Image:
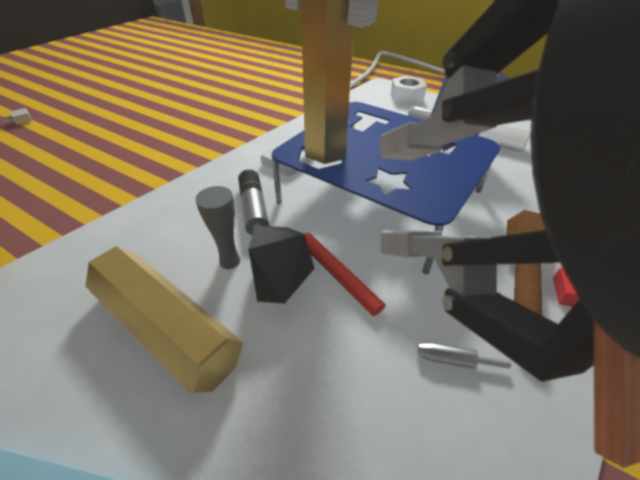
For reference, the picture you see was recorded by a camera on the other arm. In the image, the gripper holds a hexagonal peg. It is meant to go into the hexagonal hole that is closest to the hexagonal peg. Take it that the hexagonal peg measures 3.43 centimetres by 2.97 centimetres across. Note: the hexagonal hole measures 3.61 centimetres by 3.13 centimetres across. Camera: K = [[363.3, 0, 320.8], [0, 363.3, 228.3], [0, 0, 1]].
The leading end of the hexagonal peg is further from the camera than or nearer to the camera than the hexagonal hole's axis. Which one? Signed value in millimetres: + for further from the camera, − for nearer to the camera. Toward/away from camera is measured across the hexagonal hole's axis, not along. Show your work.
Bottom at (326, 153), hexagonal hole at (321, 154)
Gap along the axis ≈ 2.2 mm
Pushed straight in, it lands at (326, 155)
Its miss has a component of 1.0 px nearer to the camera
Scale that way ≈ 0.7 px/mm
Offset = 1.0 / 0.7 = 1.4 mm
Final answer: -1.4

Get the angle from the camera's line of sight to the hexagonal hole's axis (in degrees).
59°

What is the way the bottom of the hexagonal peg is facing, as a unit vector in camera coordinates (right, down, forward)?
[0.00, 0.74, 0.68]
